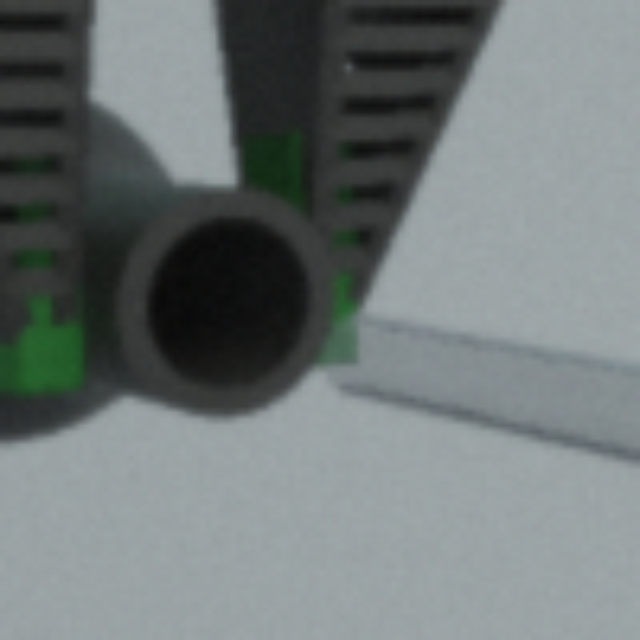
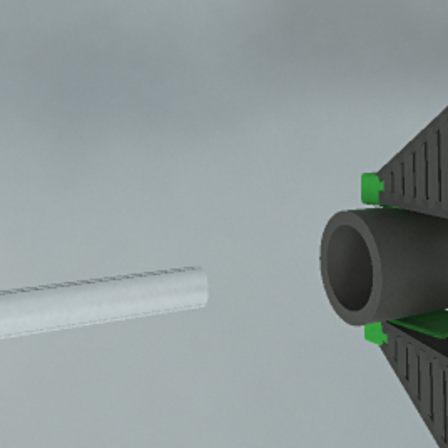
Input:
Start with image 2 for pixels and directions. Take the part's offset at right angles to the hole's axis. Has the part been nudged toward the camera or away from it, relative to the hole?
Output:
Away from it

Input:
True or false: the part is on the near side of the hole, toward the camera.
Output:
False
